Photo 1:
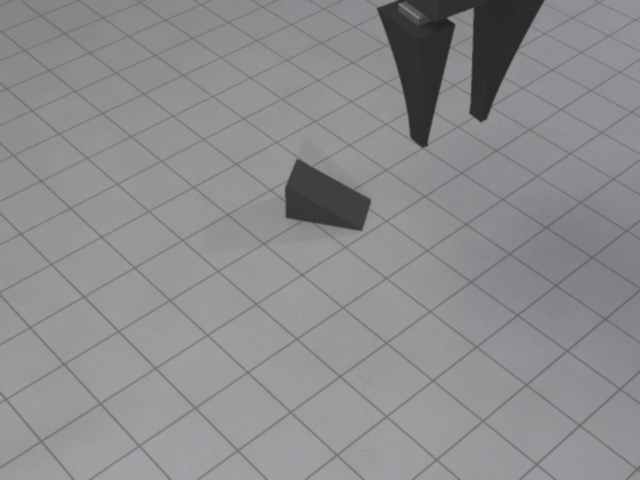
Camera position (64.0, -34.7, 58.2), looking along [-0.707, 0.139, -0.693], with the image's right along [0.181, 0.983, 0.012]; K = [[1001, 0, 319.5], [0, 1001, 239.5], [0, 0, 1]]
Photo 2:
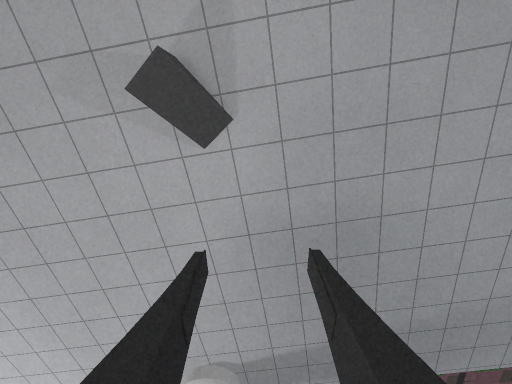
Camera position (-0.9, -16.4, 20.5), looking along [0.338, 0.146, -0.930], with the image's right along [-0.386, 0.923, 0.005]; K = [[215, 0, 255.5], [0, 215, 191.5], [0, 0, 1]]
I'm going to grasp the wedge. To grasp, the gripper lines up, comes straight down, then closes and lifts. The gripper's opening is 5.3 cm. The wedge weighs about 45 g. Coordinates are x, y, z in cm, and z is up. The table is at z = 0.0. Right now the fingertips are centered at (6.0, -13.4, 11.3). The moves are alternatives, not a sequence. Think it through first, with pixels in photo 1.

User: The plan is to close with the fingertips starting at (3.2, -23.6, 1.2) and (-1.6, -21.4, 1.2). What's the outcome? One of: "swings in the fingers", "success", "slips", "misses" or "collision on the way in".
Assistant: Open fingertips: (310, 218) and (325, 178)
Their height above the table: 1.2 cm
Way in: clear.
The fingers overlap it by 1.6 cm from their tips.
Width at the pads: 3.7 cm
Once gripped, the pads press on it head-on.
Weight: about 45 g
Center of mass: (318, 197), 0.0 cm horizontally from the middle of where it's gripped
The pads can hold that.
Answer: success

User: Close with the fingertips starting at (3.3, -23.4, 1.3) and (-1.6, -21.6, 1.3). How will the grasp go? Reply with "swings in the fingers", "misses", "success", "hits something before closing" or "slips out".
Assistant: Open fingertips: (312, 218) and (322, 178)
Their height above the table: 1.3 cm
Way in: clear.
The fingers overlap it by 1.6 cm from their tips.
Width at the pads: 3.8 cm
Once gripped, the pads press on it head-on.
Weight: about 45 g
Center of mass: (318, 197), 0.1 cm horizontally from the middle of where it's gripped
The pads can hold that.
Answer: success
